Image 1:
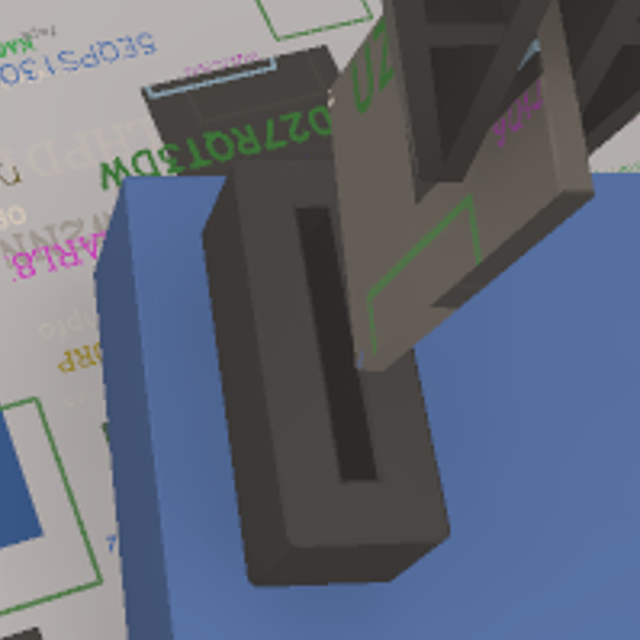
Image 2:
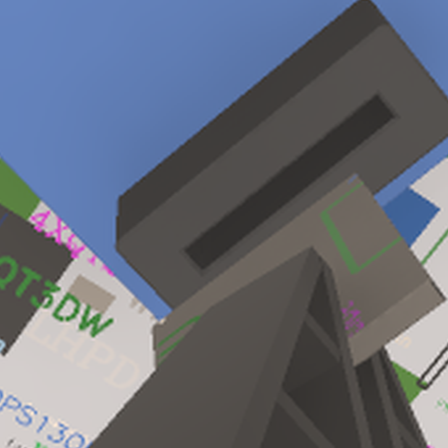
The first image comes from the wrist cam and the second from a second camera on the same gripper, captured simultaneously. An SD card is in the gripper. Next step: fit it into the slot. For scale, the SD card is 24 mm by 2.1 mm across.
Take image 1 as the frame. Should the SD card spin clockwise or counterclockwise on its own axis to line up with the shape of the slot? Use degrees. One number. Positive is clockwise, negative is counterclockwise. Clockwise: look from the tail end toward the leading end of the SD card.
-3

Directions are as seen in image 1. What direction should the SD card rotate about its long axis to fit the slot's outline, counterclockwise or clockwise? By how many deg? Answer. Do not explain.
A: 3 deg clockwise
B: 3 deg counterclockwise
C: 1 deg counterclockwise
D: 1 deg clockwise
B

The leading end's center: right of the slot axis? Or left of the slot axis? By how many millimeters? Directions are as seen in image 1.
0.9 mm left

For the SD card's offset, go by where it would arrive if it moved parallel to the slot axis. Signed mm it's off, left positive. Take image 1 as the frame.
0.9 mm

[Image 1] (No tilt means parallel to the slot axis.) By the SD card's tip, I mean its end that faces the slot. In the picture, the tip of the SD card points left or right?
left

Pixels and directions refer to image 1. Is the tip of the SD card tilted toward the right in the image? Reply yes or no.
no

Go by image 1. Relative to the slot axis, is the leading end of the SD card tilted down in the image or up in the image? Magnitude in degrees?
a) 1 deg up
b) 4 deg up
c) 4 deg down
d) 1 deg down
b

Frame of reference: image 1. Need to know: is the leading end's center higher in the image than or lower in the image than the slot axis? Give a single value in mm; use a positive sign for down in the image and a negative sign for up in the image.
-5.2
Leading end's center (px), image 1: x=353, y=226
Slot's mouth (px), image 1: x=336, y=335
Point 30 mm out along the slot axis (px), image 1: x=469, y=153
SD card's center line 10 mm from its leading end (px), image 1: x=401, y=171
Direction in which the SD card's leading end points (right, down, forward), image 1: [-0.14, 0.40, 0.91]
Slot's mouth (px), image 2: x=288, y=185
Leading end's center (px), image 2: x=259, y=258
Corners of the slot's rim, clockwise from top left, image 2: x=183, y=251, x=377, y=95, x=395, y=117, x=202, y=272
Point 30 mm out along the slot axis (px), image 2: x=326, y=308
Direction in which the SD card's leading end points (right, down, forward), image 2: [-0.12, -0.32, 0.94]
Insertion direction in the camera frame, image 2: [-0.10, -0.39, 0.91]
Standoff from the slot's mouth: 9.6 mm
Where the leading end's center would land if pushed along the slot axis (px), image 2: x=251, y=222
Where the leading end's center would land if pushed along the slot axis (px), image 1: x=319, y=278
